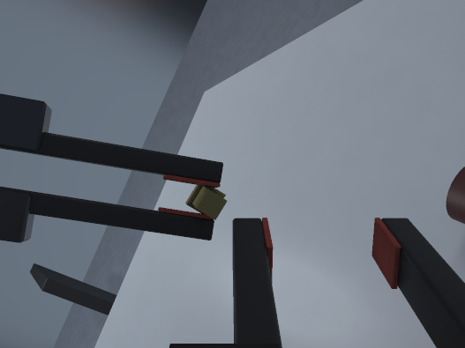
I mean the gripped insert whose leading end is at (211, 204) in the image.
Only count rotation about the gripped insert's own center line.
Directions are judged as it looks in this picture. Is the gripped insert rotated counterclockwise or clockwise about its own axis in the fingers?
Clockwise
